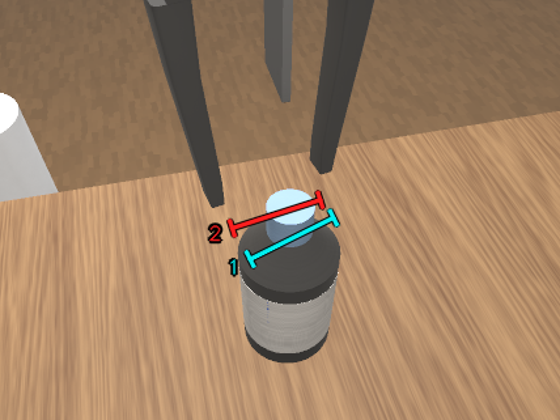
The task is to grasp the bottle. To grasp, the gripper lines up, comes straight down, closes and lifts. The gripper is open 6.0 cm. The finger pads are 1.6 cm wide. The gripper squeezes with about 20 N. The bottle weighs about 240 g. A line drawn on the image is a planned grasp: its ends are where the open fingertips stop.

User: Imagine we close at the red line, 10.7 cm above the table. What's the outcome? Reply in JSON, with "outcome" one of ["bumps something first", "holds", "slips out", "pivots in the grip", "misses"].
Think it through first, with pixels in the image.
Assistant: Open fingertips: [232, 228] and [320, 199]
Way in: clear.
The fingers overlap it by 2.3 cm from their tips.
They meet a corner or a slope.
That's too steep for friction to hold.
Answer: {"outcome": "slips out"}
